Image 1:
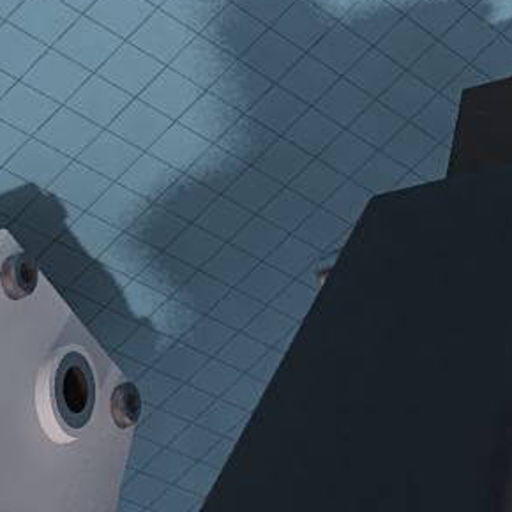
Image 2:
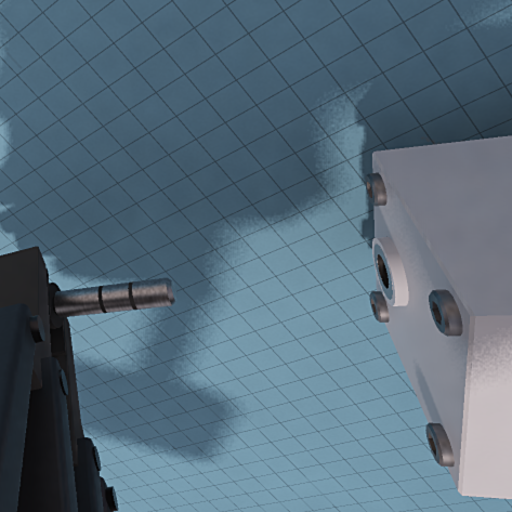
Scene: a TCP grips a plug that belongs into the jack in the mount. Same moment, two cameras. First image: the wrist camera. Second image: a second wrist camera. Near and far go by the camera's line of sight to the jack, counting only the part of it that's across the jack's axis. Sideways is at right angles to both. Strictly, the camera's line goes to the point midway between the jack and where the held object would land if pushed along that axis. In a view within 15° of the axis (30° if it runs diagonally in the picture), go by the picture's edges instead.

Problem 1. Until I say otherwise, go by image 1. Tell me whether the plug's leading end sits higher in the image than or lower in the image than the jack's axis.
higher
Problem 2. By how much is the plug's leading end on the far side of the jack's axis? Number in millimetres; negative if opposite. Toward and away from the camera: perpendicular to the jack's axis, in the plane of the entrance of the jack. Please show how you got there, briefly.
Image 1: tip at [322, 280], jack at [75, 389]
Image 2: tip at [174, 291], jack at [383, 271]
Let g be the gap along the axis, d the offset away from image 1's camera, and s the offset downward in image 1
s ≈ -1.0 mm
In image 1 it looks 35.2 mm out along the axis: 0.86 g + 0.5 d = 35.2
In image 2 it looks 2.1 mm across the axis (down is positive): -1.0 d = 2.1
Solving: g = 42.2 mm, d = -2.1 mm
Answer: -2.1
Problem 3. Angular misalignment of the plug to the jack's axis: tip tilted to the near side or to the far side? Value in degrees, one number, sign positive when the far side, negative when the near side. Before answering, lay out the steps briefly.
Tip at [322, 280]
10 mm back along its center line: [378, 250]
If it were straight, that would be at [381, 255]
The difference has a component of 1.1 px to the near side
At about 1.61 px/mm, that's 1.1 / 1.61 = 0.7 mm
Its tail end leans asin(0.7 / 10) = 4° that way, so its tip points to the far side
Answer: 4
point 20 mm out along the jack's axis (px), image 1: [196, 339]
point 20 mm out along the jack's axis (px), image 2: [276, 276]
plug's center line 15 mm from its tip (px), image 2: [112, 298]
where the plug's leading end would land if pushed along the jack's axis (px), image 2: [384, 282]
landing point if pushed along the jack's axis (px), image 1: [66, 385]
